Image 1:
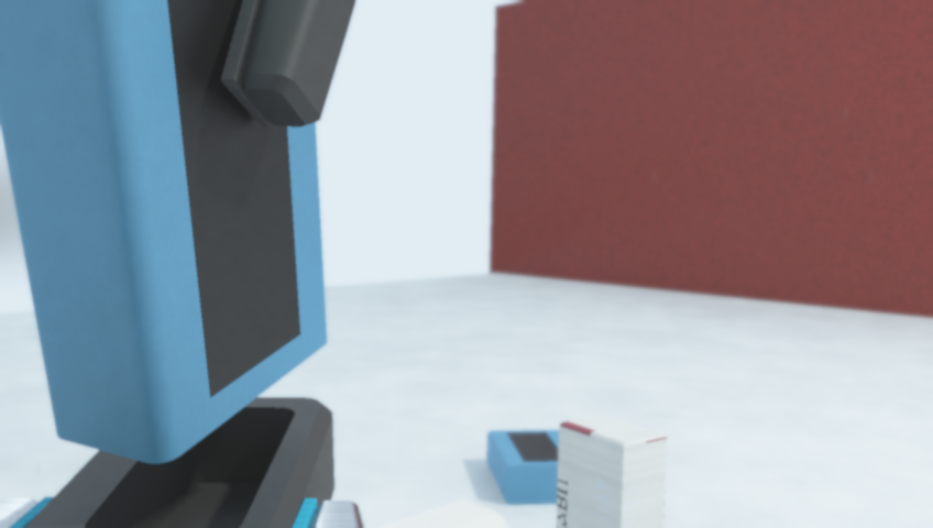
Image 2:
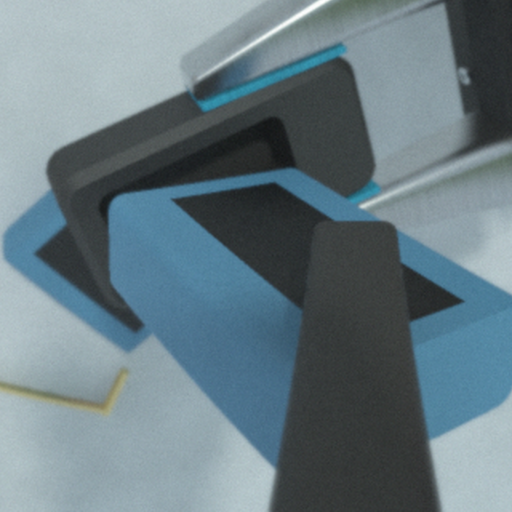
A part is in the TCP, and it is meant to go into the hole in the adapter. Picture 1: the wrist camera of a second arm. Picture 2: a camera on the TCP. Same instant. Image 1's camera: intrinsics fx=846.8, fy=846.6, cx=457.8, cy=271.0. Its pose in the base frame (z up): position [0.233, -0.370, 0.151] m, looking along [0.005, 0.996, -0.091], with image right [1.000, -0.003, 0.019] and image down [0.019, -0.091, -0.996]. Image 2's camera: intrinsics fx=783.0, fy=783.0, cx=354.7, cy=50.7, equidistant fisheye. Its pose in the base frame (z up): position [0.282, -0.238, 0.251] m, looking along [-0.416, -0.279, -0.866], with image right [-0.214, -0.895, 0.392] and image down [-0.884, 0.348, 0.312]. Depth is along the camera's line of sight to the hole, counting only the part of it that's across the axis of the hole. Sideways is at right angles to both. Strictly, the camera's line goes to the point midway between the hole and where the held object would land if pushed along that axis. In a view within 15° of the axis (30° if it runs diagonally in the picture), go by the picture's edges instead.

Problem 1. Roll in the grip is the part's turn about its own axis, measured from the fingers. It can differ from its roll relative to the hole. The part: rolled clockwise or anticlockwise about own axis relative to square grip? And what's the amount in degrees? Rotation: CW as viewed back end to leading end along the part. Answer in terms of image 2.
clockwise, 7°

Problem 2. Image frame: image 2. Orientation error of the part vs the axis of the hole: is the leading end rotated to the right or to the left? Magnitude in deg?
left, 7°

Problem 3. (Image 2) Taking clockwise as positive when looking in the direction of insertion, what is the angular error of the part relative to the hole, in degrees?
22°

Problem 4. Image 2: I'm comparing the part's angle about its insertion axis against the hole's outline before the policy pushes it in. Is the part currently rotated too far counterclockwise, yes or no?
No.

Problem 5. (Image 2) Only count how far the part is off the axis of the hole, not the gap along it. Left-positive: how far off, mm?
3.3 mm

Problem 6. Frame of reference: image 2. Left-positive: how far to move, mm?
-3.3 mm

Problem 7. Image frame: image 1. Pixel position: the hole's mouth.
[205, 460]

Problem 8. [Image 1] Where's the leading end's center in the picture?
[206, 381]

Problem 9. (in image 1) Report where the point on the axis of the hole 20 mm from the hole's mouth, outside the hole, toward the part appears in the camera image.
[197, 335]

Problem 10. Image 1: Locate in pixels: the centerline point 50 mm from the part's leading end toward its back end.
[170, 45]

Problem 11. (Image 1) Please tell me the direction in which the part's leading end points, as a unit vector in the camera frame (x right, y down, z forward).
[-0.01, 0.94, 0.35]

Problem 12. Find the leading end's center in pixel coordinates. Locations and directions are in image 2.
[209, 227]

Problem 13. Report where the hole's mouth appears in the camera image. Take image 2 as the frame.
[204, 195]

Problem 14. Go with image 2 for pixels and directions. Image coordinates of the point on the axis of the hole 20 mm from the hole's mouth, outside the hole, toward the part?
[241, 239]

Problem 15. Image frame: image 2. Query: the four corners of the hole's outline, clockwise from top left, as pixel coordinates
[93, 199], [280, 111], [303, 189], [130, 276]

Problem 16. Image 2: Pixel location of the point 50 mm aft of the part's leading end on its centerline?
[369, 356]

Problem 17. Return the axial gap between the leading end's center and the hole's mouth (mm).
11.5 mm

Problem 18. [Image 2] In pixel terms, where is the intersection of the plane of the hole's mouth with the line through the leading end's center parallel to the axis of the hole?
[190, 202]

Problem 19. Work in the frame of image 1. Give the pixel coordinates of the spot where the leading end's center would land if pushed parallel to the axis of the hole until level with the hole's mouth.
[211, 451]

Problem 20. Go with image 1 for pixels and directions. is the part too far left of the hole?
no

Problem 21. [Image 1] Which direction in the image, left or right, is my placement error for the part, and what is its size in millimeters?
Right, 1.0 mm
